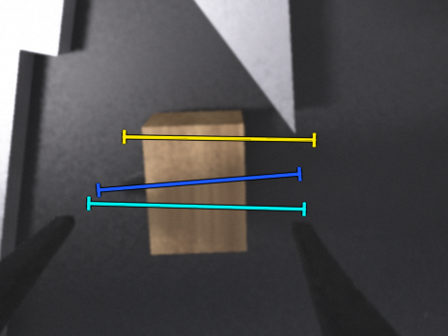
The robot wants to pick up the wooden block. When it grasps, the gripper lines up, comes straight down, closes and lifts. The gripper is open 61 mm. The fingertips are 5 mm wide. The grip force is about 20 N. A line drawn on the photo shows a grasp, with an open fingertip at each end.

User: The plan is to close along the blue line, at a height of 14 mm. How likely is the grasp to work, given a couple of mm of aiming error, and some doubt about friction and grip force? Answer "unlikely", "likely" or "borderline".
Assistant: likely
